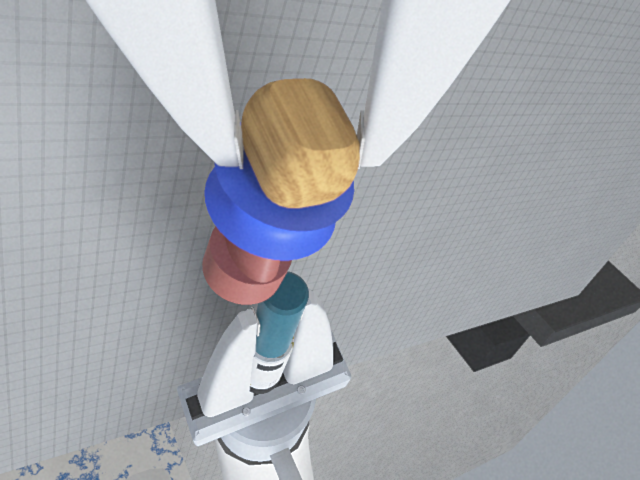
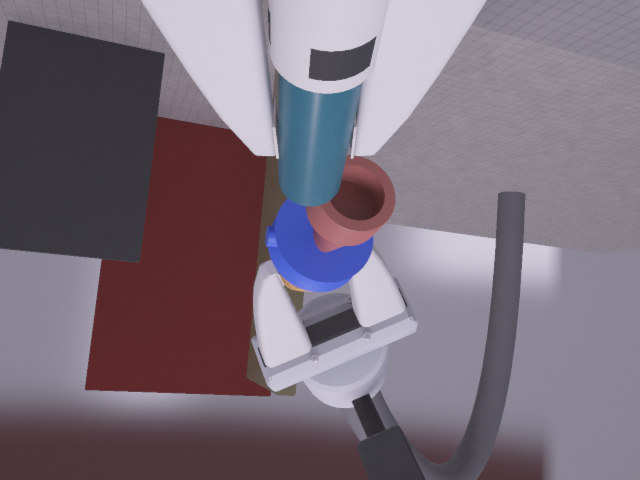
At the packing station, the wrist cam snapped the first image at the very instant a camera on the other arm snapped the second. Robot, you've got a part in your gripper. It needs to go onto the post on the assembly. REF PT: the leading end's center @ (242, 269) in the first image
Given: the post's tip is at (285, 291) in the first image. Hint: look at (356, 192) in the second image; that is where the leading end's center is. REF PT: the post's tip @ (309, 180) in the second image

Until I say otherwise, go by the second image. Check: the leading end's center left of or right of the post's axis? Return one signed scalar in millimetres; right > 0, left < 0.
14.9
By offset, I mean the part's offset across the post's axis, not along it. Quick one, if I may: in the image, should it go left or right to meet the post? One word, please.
left
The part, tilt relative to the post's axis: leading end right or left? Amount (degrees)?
11 deg right
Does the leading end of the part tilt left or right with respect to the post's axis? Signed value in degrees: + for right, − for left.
11
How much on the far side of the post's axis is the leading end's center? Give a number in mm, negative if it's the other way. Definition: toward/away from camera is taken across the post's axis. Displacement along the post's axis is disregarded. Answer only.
8.8
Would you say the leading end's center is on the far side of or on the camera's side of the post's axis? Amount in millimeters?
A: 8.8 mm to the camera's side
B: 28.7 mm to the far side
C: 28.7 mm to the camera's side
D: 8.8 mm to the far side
D
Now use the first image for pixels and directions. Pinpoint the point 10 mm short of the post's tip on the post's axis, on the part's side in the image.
(289, 280)
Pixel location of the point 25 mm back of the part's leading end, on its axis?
(260, 228)
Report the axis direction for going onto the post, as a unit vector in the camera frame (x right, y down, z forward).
[-0.18, 0.47, 0.87]
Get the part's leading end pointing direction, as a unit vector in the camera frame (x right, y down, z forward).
[-0.33, 0.54, 0.77]
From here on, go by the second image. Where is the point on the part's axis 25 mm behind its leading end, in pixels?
(335, 220)
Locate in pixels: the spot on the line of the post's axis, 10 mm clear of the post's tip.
(307, 195)
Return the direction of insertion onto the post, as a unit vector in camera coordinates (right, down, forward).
[0.07, -0.37, -0.92]
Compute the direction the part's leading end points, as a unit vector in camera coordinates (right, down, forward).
[0.26, -0.33, -0.91]
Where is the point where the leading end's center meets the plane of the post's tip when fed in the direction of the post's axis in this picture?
(364, 164)
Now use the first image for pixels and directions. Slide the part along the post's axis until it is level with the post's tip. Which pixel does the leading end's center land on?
(239, 290)
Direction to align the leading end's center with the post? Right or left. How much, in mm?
16.9 mm right
